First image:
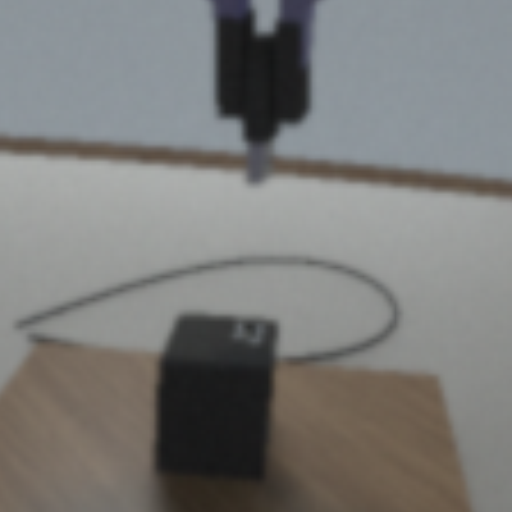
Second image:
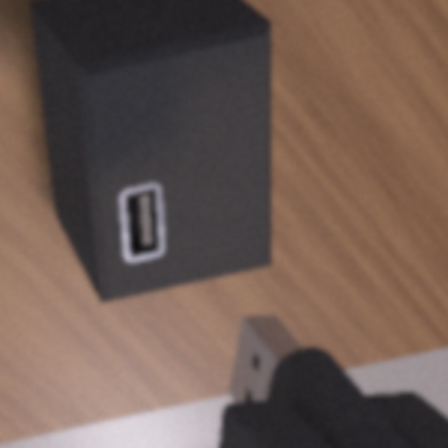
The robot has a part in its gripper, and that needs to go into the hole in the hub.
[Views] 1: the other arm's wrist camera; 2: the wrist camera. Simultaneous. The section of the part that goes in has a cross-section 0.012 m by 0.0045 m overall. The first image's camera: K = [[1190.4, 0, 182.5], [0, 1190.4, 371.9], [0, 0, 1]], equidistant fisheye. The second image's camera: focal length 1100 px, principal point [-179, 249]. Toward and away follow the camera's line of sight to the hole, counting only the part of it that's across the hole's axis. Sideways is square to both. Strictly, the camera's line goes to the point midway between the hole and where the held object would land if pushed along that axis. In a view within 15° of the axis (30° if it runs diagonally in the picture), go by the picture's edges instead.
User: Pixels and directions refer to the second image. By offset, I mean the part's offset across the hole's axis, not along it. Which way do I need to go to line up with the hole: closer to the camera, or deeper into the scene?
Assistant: Deeper into the scene.
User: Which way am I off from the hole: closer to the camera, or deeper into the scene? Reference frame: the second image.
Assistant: Closer to the camera.
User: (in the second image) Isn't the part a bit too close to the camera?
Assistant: Yes
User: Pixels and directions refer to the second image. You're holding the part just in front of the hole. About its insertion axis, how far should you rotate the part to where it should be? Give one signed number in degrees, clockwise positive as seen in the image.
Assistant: -11.5°
